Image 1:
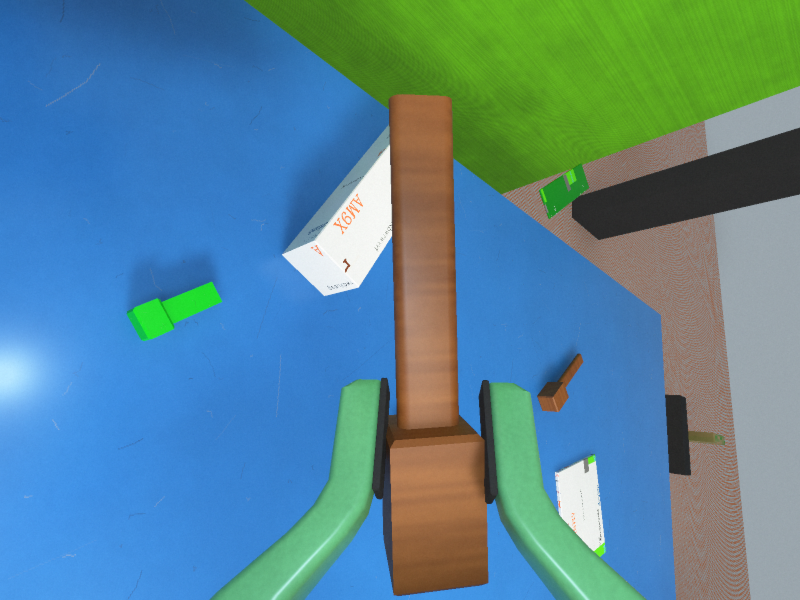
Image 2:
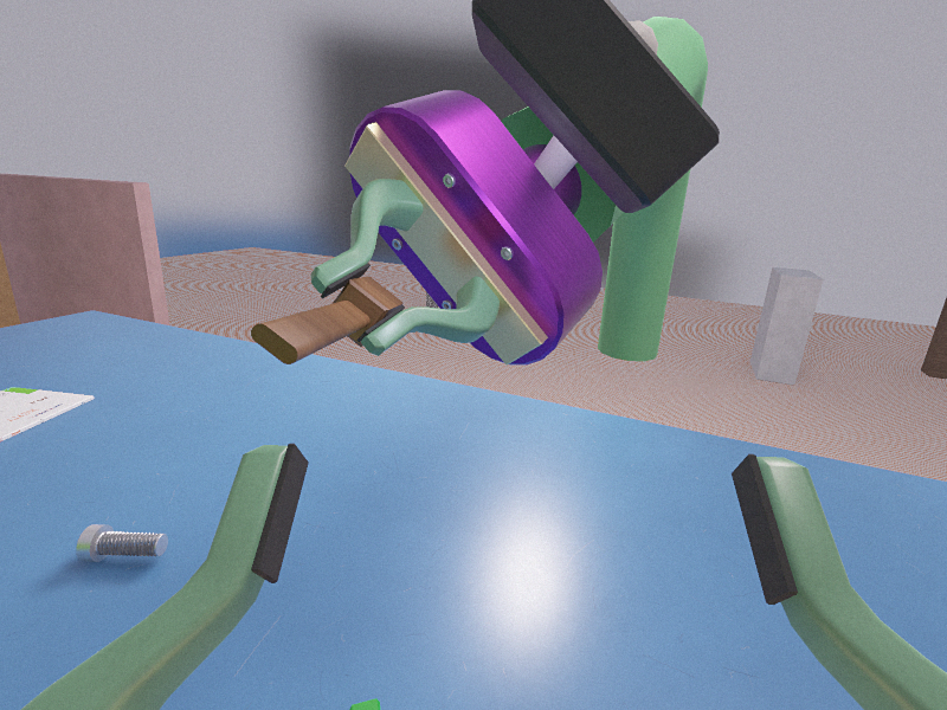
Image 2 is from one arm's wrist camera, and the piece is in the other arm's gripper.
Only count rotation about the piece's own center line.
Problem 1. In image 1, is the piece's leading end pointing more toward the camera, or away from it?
Away
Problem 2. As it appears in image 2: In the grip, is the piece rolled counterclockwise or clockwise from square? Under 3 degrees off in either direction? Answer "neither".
Counterclockwise
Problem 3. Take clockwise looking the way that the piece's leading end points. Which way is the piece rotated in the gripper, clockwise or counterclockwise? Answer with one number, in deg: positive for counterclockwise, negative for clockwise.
-12
